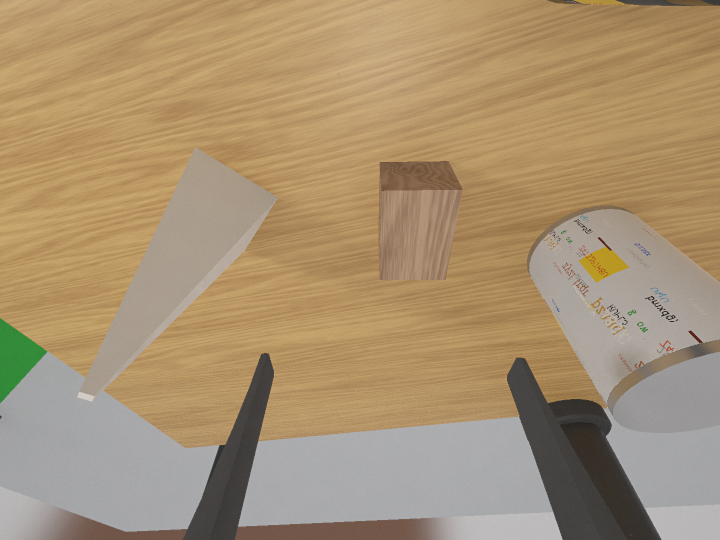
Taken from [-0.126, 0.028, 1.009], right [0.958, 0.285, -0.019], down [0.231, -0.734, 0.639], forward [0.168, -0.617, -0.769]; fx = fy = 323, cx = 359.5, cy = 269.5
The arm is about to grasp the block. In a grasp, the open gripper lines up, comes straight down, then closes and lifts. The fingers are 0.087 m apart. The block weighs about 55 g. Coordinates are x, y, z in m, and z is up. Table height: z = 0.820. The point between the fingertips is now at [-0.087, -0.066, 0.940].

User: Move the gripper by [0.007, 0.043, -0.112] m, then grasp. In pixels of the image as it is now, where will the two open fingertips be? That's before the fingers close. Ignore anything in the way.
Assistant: [339, 148] and [497, 149]

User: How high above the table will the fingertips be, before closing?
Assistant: 0.008 m

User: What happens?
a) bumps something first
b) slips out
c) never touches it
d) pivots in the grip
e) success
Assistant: c

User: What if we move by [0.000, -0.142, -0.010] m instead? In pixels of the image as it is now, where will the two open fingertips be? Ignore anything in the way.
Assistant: [249, 469] and [382, 472]

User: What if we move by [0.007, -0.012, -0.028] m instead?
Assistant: [298, 326] and [489, 329]
